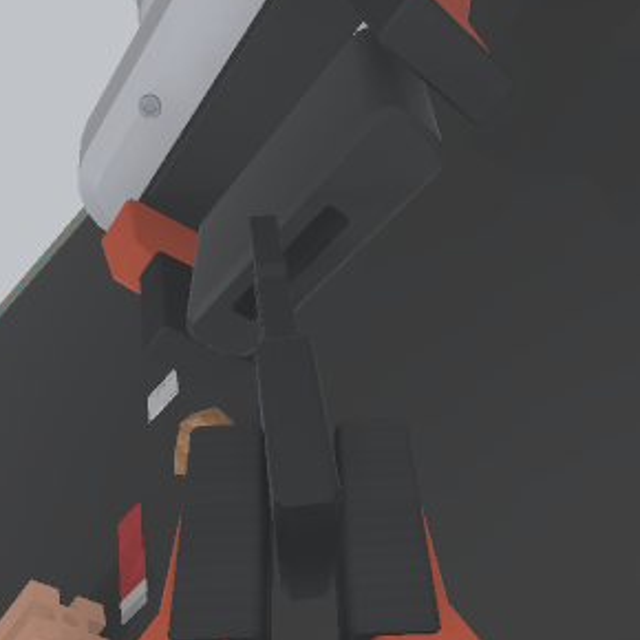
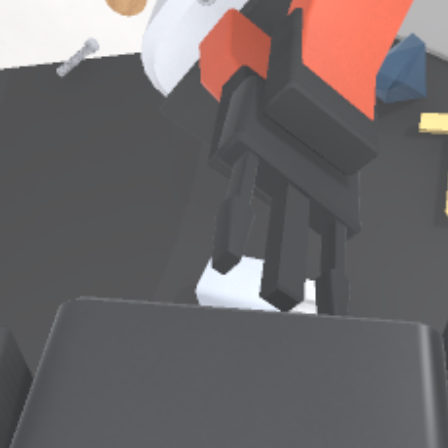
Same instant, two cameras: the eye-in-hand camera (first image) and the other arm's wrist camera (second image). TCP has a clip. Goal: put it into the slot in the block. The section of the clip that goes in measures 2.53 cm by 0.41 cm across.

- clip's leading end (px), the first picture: (266, 274)
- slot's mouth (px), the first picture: (287, 267)
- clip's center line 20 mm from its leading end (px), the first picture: (281, 374)
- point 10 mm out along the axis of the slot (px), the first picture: (287, 308)
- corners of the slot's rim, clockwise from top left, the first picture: (328, 203), (352, 220), (252, 322), (229, 308)
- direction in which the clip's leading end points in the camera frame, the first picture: [-0.15, -0.80, 0.58]
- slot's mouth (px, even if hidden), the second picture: (271, 331)
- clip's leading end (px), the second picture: (281, 300)
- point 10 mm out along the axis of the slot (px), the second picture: (276, 277)
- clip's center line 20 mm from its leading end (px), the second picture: (289, 215)
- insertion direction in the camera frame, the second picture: [-0.09, 0.80, -0.59]
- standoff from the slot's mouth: 3.2 mm
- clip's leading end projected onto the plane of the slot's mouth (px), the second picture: (279, 319)
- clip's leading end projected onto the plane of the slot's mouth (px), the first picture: (266, 261)
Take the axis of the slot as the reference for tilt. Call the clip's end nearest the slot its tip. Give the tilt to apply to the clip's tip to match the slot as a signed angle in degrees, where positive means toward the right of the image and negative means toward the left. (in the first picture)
+7°
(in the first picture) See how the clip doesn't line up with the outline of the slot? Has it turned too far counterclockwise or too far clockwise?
counterclockwise
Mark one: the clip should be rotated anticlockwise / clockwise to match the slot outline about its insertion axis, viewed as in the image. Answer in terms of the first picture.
clockwise
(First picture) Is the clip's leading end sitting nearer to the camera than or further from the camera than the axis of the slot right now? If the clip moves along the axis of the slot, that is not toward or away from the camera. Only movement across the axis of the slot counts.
nearer
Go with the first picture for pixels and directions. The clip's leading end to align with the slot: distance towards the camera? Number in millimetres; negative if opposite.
-1.0
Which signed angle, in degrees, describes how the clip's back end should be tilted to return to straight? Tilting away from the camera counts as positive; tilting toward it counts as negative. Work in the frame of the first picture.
-5°
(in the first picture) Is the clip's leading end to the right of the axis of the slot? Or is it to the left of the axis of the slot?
left
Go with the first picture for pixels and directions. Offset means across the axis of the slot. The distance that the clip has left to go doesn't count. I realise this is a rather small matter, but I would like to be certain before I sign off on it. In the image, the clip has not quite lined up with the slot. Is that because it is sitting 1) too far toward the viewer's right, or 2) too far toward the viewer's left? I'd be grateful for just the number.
2
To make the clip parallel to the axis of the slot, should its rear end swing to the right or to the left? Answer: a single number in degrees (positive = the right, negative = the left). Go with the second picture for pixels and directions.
0
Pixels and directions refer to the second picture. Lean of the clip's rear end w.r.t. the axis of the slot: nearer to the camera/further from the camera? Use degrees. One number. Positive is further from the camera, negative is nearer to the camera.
9
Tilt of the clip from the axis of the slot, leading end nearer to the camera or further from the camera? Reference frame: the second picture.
nearer
